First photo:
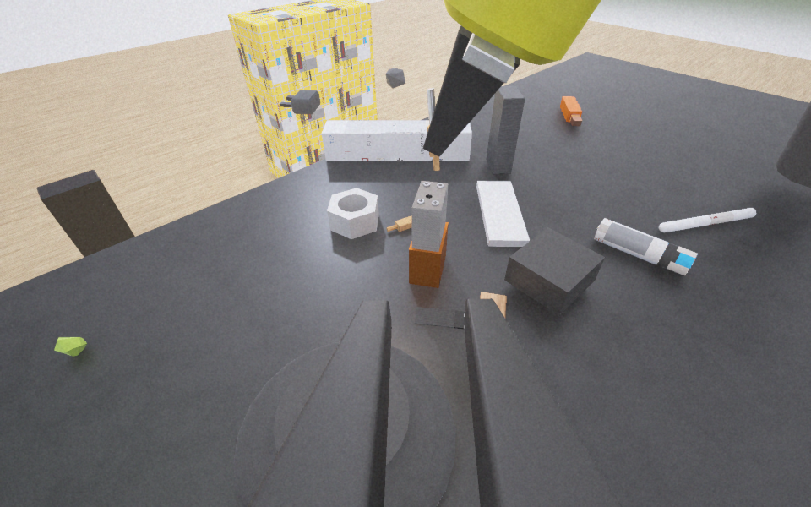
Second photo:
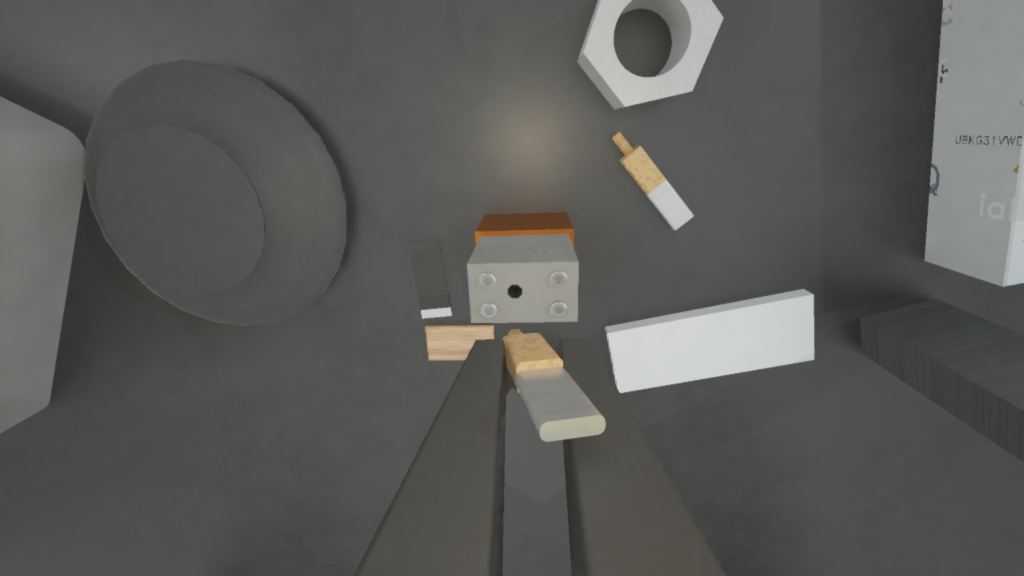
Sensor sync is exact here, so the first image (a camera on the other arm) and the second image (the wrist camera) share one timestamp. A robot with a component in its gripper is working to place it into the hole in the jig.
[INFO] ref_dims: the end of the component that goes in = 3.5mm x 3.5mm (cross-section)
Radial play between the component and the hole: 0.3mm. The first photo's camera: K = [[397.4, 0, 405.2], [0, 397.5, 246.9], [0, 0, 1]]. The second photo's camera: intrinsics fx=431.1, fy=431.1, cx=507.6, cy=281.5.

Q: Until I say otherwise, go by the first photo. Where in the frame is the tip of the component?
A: (436, 169)
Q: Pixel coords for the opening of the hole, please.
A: (428, 196)
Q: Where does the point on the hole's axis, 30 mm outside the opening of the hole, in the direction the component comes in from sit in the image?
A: (430, 153)
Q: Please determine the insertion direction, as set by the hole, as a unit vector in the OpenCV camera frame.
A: [0.01, 0.75, 0.66]
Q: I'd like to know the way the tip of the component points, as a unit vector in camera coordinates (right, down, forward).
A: [0.11, 0.88, 0.45]
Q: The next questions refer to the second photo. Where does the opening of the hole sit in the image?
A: (514, 291)
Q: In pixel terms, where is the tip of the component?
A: (514, 335)
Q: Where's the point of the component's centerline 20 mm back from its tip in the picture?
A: (533, 365)
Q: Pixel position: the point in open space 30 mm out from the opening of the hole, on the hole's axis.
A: (509, 340)
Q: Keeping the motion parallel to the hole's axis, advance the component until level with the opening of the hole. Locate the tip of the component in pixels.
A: (517, 305)
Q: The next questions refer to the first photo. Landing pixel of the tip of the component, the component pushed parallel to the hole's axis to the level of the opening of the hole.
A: (435, 196)
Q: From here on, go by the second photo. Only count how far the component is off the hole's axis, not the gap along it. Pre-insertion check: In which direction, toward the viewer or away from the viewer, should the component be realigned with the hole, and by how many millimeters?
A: Toward the viewer, 4 mm
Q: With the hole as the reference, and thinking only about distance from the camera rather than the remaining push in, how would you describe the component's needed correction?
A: Closer to the camera
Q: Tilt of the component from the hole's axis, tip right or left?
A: left
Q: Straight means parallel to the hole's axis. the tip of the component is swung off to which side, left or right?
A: left
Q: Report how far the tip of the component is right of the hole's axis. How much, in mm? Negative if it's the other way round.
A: +1
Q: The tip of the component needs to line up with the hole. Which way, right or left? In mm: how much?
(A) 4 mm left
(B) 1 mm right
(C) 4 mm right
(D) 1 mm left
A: D
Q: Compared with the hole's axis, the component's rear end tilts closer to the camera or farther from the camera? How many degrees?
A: 11 deg closer
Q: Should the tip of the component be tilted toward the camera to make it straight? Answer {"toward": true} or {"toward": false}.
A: {"toward": true}
